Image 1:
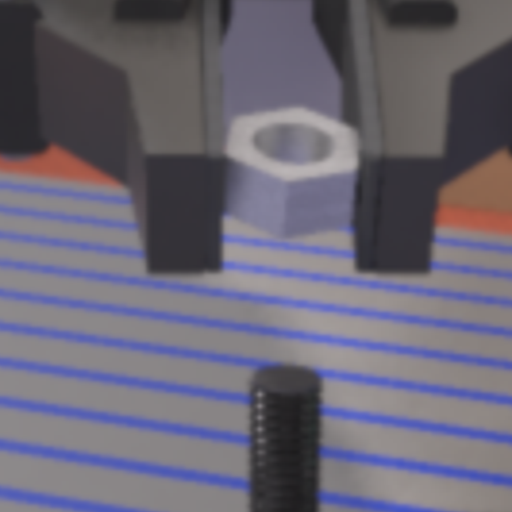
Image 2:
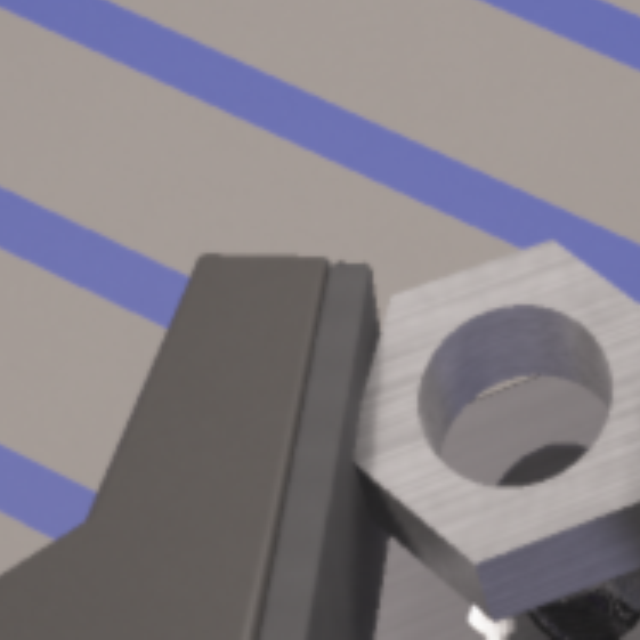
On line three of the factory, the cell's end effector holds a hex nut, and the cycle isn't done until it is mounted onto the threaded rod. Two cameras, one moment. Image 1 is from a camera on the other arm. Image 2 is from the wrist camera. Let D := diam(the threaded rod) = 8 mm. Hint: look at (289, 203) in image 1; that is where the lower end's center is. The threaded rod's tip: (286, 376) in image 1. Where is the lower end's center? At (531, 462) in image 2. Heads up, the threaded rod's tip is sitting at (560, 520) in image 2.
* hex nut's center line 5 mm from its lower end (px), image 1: (292, 159)
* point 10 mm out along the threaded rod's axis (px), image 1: (287, 284)
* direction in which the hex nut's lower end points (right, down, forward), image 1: [-0.09, 0.76, 0.64]
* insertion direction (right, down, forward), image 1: [-0.03, 0.91, 0.42]
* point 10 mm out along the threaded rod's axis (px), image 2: (546, 491)
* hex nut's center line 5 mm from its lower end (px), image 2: (519, 412)
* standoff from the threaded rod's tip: 0.0186 m
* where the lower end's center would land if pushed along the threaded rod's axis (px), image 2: (560, 520)
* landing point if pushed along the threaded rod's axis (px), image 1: (286, 376)
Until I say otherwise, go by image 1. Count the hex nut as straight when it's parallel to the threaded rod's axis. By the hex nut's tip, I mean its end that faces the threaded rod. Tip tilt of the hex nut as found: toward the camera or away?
As found, the tip is tilted 15° away from the camera.
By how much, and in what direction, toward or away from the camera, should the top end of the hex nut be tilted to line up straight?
15° away from the camera
